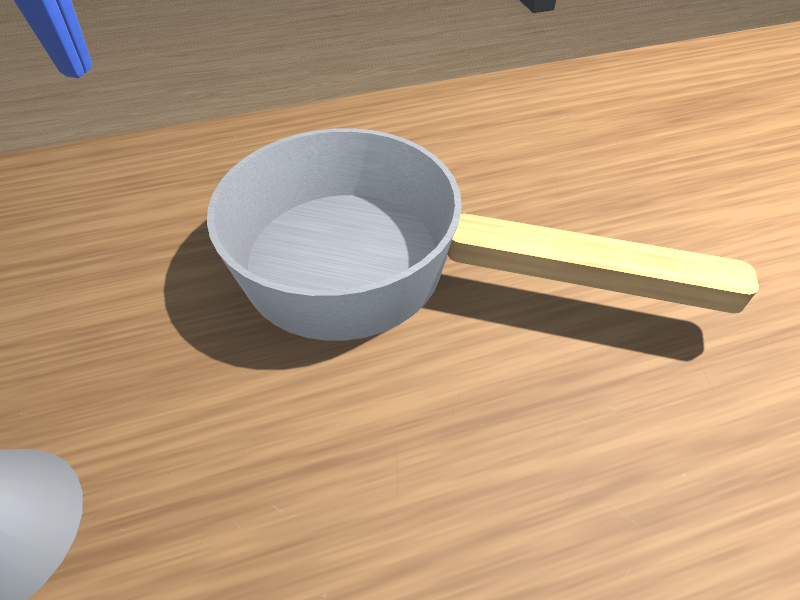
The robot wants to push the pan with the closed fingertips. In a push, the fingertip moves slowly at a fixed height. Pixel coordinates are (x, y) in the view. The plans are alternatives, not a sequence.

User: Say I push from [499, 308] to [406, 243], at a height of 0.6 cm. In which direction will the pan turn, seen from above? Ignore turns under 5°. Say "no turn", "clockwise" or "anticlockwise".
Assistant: anticlockwise

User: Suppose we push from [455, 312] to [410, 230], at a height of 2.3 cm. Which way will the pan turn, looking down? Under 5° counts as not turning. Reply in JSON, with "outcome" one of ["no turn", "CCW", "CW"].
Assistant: {"outcome": "CCW"}

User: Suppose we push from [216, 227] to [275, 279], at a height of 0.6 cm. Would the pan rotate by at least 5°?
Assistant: Yes.

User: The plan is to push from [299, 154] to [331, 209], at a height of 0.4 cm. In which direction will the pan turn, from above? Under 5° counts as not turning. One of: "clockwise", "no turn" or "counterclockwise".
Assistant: no turn

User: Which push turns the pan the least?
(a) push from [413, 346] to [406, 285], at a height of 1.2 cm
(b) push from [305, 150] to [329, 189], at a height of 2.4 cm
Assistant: (b)

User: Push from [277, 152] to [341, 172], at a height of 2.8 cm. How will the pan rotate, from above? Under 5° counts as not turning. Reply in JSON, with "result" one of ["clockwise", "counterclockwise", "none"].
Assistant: {"result": "clockwise"}
